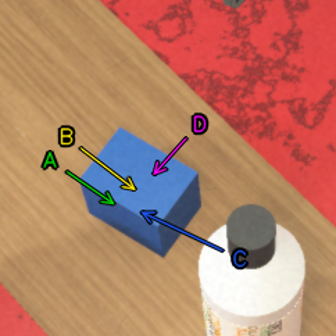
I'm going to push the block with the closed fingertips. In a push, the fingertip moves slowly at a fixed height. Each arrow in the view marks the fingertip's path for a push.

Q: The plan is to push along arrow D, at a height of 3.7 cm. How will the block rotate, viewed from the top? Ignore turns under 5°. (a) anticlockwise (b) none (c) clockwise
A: b
